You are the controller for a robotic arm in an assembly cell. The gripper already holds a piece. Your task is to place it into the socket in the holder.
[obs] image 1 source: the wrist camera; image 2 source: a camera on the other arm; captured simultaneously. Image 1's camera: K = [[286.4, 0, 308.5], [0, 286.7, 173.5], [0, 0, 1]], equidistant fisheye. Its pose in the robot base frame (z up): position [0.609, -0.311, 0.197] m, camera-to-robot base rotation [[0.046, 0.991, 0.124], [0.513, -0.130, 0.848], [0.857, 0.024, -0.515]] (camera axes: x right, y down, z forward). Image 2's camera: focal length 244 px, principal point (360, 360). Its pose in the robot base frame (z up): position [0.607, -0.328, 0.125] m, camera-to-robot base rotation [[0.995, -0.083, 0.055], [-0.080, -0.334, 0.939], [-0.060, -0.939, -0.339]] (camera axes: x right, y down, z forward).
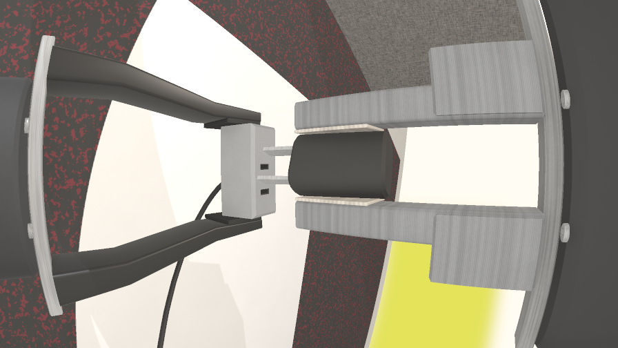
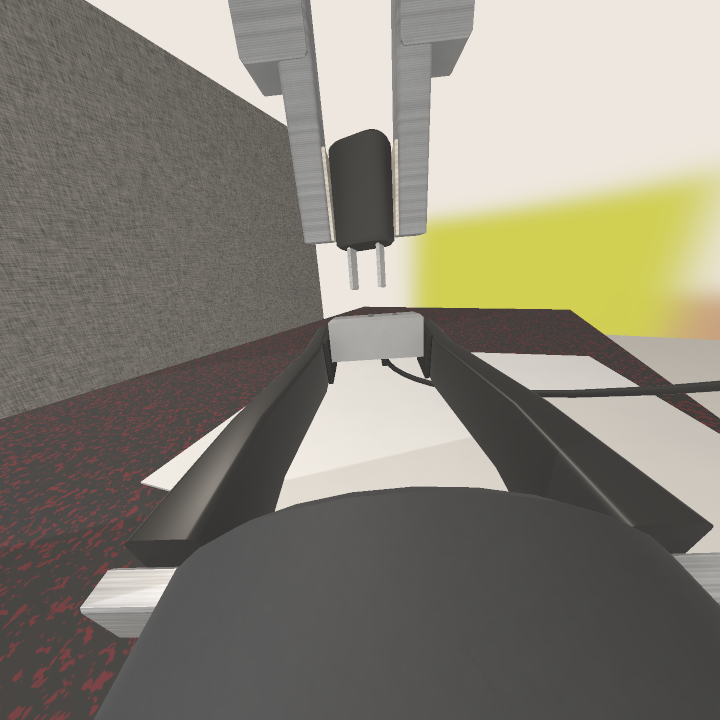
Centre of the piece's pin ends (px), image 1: (263, 165)
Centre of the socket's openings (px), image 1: (264, 179)
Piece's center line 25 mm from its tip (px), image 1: (317, 165)
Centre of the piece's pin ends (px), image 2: (368, 288)
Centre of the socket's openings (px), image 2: (382, 314)
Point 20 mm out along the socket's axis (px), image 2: (380, 275)
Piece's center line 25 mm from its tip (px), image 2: (364, 225)
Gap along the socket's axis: 13 mm
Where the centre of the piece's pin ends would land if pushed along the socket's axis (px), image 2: (369, 319)
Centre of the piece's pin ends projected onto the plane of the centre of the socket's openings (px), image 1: (239, 165)
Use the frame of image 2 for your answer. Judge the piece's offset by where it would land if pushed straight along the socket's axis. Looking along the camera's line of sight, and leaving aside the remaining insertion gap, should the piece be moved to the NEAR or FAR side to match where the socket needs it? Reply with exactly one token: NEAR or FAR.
FAR
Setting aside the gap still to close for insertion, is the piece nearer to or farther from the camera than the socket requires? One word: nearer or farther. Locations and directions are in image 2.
nearer
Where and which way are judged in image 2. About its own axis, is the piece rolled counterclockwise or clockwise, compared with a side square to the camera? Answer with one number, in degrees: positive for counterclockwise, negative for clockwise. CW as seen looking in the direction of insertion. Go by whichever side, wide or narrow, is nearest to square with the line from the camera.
-21
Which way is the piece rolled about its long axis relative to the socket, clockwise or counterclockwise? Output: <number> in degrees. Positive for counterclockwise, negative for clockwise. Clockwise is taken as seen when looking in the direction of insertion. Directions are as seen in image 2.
-21
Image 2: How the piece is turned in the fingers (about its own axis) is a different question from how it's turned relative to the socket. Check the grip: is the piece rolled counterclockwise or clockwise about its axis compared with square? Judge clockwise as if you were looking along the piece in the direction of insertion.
Clockwise
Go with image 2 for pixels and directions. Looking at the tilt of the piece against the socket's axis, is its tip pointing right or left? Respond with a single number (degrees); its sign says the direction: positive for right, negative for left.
0
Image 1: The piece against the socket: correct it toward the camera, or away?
away
